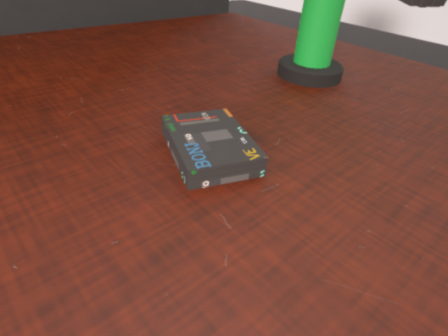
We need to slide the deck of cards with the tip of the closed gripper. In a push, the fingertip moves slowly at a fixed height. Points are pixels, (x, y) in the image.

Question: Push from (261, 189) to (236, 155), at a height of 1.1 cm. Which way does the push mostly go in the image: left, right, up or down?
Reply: up

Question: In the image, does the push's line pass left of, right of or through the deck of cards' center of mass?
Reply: Right of it

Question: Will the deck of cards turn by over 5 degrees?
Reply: Yes.
